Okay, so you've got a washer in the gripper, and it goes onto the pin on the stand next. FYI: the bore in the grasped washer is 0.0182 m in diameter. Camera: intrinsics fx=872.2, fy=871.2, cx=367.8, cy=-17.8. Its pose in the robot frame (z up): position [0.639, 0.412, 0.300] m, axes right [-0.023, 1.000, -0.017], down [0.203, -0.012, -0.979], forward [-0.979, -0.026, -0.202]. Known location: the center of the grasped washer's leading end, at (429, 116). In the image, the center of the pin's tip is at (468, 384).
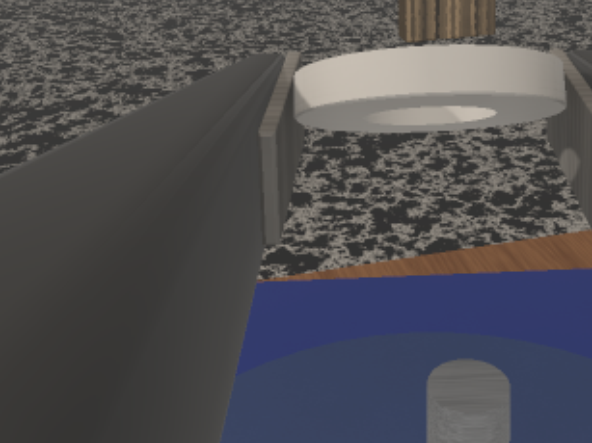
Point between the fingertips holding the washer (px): (424, 94)
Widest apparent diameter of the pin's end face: 83 px
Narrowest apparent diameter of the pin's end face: 53 px
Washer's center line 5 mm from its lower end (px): (427, 80)
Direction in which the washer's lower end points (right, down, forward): [0.04, 0.96, -0.28]
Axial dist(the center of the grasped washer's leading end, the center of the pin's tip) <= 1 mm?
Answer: No
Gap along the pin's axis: 26.9 mm
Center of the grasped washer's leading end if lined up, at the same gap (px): (470, 177)
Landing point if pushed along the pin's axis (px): (430, 293)
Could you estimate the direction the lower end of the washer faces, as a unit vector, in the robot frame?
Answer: [0.47, 0.03, -0.88]
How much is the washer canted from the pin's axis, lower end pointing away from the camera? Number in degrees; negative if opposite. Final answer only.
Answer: -28
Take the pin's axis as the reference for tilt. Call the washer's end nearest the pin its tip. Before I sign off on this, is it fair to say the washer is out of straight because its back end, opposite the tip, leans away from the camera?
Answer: Yes
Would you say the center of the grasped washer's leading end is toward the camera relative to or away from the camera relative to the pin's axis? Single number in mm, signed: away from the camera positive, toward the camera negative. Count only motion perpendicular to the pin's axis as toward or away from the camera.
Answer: +19.7
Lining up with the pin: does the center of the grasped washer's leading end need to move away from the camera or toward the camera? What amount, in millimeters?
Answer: Toward, 19.7 mm
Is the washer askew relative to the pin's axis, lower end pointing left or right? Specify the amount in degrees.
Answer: Right, 4°
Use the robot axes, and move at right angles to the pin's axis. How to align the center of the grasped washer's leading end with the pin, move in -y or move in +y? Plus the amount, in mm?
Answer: +y, 3.7 mm
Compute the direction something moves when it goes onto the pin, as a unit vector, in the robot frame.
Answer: [0.00, 0.00, -1.00]
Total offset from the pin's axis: 20.4 mm
